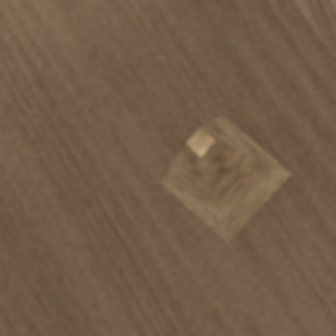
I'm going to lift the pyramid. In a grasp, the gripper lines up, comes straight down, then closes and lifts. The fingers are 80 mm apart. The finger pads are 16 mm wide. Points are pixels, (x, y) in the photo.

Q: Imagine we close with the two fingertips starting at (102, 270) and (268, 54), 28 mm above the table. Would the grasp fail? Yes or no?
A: No
